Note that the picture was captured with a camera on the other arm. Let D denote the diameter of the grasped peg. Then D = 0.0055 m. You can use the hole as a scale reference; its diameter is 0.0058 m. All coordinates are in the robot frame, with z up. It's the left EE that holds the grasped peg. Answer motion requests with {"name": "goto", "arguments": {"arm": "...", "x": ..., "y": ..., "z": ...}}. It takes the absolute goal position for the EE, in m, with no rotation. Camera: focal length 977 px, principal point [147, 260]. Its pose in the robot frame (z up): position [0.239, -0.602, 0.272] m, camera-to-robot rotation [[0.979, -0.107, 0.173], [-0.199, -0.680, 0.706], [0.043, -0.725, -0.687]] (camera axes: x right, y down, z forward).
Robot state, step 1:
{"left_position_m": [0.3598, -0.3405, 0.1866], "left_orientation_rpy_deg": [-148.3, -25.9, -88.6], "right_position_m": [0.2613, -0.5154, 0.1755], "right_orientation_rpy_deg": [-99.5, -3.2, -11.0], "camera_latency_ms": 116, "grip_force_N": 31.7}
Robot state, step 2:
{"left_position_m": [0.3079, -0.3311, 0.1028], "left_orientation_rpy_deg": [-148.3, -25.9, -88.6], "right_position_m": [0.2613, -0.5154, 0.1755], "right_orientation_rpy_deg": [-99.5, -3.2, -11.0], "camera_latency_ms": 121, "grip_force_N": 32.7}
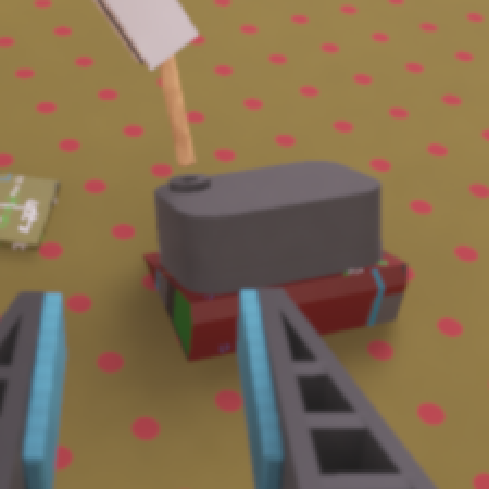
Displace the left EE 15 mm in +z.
{"name": "goto", "arguments": {"arm": "left", "x": 0.3079, "y": -0.3311, "z": 0.1178}}
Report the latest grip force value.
32.7 N
